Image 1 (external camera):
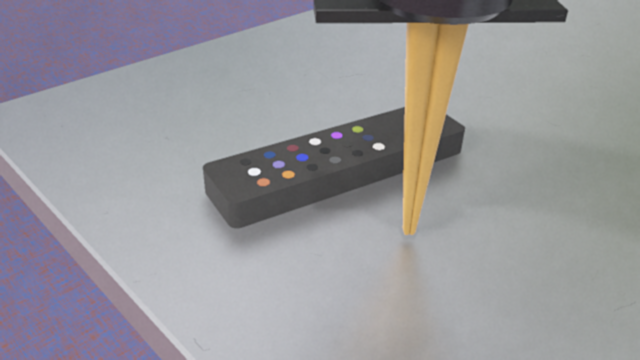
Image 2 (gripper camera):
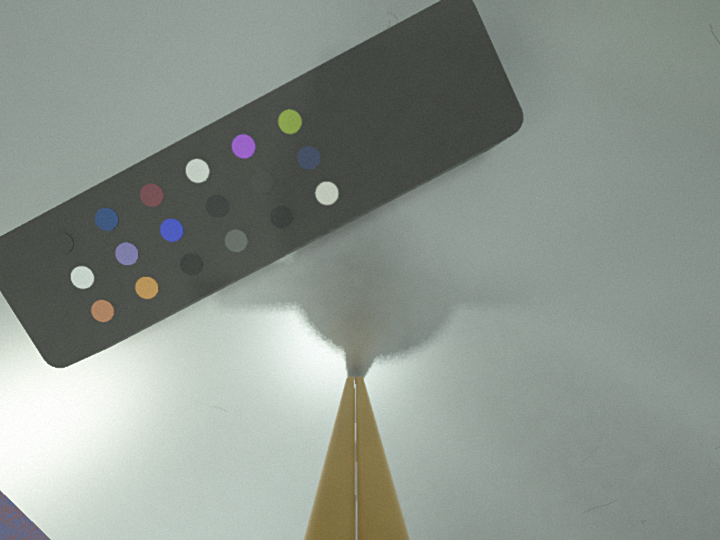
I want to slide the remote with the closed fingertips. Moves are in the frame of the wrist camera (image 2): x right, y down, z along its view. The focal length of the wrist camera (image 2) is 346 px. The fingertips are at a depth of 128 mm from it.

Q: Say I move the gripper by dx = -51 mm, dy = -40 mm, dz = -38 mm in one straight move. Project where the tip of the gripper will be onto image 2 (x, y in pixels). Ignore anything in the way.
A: (156, 273)

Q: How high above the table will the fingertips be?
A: 37 mm

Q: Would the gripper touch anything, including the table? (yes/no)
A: no
